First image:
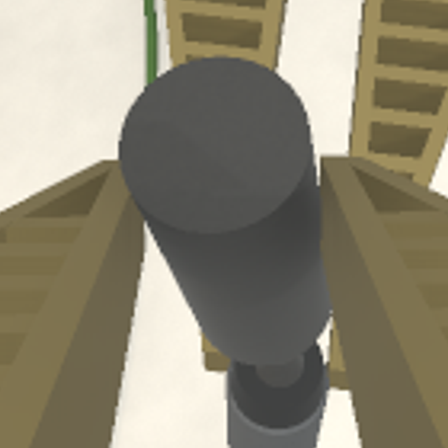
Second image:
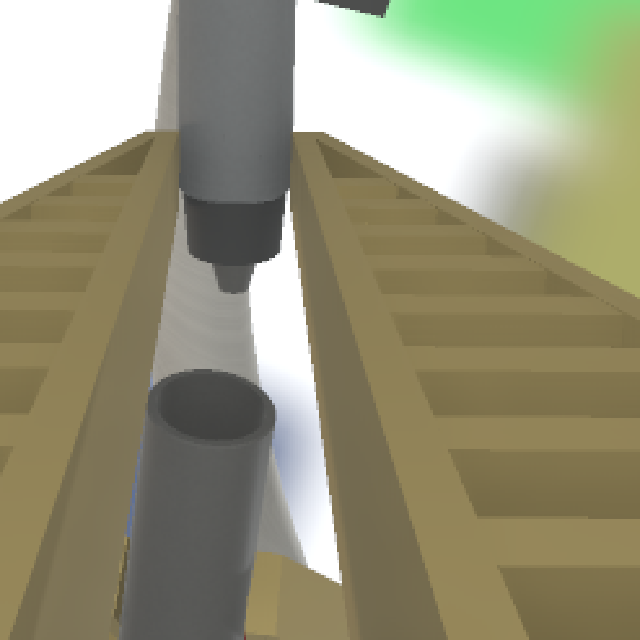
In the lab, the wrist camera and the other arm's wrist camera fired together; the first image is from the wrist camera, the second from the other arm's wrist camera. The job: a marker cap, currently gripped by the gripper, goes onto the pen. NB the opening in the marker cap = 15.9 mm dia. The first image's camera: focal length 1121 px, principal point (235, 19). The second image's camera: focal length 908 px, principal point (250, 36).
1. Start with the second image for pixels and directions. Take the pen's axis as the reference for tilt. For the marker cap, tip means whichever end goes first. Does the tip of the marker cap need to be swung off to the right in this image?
No.
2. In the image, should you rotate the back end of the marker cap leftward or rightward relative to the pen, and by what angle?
Rightward, 6°
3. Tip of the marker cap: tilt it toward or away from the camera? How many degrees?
Away, 4°
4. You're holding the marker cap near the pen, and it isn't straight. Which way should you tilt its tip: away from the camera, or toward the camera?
away
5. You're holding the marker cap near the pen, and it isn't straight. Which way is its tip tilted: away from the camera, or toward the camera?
toward
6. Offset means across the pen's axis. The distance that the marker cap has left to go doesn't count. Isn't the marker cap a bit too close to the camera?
Yes
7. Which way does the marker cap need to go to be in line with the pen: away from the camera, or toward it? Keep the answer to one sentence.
It needs to go away from the camera.
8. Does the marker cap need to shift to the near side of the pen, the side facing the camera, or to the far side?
far
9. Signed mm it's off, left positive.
3 mm
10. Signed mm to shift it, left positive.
-3 mm
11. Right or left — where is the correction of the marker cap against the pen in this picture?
Right
